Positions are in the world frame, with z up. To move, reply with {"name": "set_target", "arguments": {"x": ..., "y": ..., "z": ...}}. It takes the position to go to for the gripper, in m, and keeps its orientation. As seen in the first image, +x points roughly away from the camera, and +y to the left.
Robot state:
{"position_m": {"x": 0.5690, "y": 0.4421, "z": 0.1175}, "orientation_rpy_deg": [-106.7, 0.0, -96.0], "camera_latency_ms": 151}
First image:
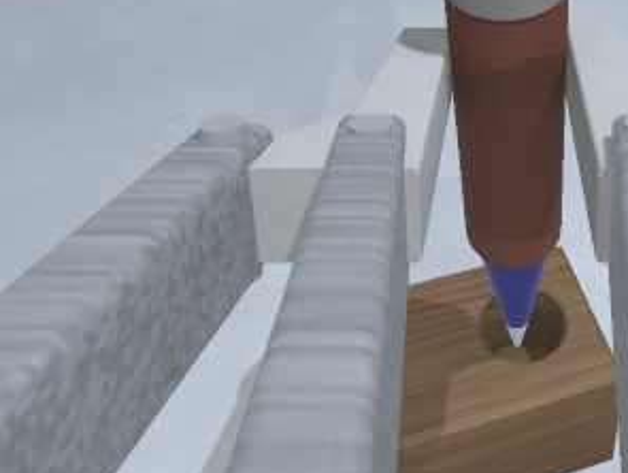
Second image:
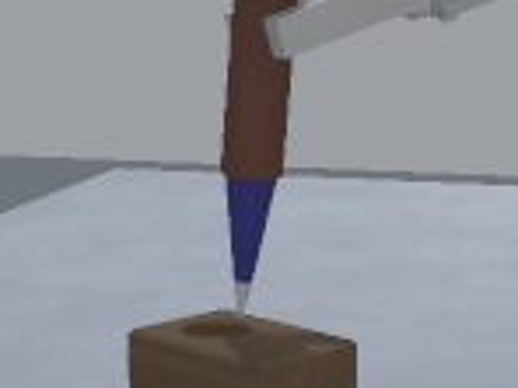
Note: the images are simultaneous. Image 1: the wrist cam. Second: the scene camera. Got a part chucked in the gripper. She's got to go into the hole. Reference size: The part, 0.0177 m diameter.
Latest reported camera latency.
151 ms
